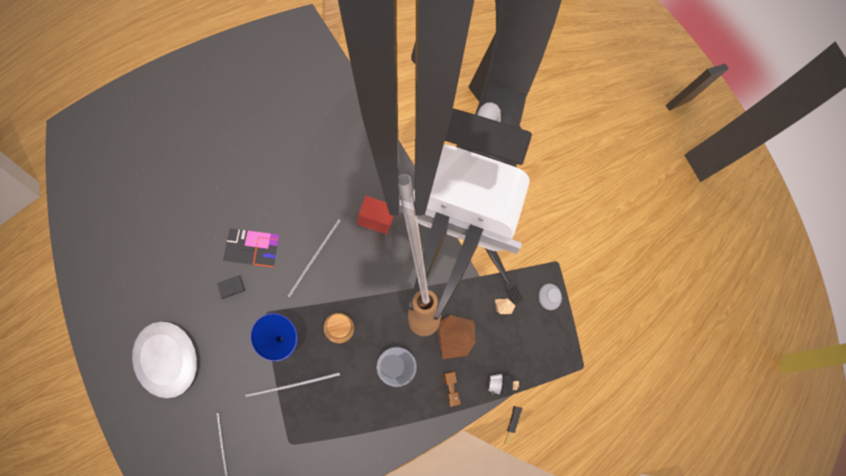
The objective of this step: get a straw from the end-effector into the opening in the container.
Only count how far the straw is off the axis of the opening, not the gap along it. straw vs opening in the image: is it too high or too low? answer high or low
low
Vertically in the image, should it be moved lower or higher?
Higher
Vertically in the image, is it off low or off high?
Low
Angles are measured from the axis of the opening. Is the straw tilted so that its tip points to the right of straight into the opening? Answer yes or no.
yes
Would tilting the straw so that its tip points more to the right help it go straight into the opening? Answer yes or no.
no
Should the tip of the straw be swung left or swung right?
It should be swung left.
